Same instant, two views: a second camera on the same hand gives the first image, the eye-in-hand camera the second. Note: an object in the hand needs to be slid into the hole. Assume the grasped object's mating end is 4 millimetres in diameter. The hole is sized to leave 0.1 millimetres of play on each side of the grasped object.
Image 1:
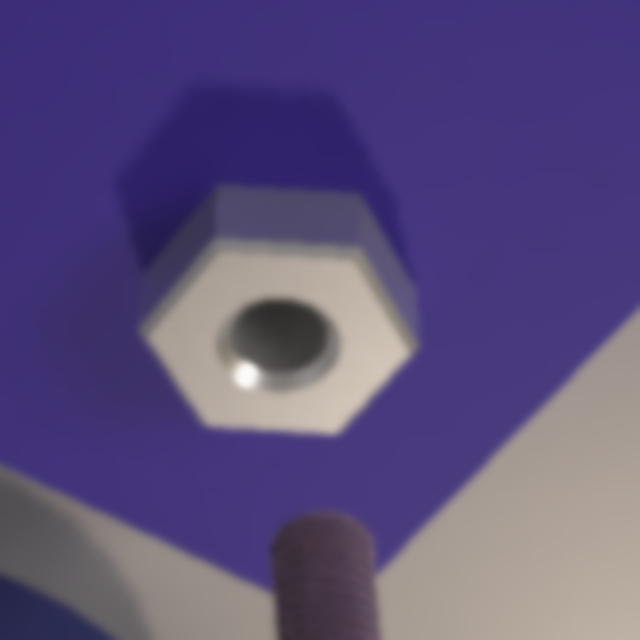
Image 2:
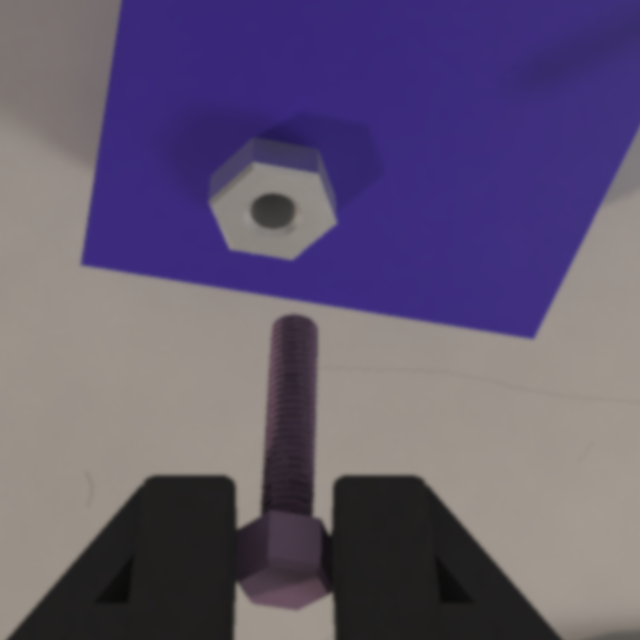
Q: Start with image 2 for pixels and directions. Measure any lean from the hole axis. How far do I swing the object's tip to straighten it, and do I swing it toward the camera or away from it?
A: 5°, away from the camera
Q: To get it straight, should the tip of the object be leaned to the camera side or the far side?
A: Lean it 5° to the far side.
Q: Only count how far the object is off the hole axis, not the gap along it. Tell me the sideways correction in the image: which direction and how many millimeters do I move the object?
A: Left, 1.9 mm
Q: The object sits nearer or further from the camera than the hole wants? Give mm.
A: Further, 1.1 mm.
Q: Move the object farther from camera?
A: No
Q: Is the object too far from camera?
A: Yes
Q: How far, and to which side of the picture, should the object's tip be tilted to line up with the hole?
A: 2° to the left
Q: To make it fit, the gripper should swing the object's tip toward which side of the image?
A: Left
